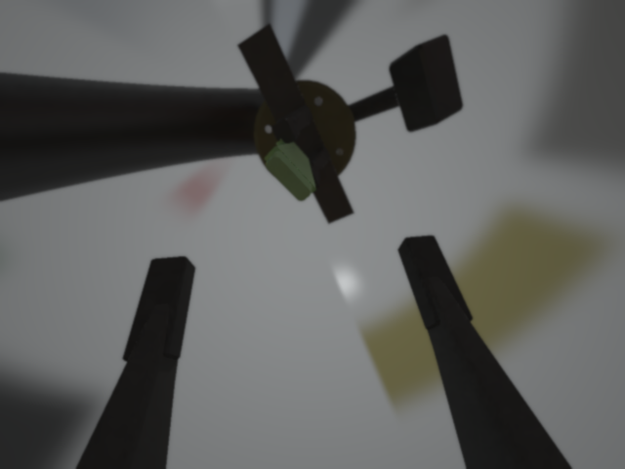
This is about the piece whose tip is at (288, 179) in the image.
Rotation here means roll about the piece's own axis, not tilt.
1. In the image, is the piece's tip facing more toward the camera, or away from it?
Toward

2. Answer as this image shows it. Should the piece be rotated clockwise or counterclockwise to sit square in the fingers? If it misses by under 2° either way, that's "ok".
Clockwise
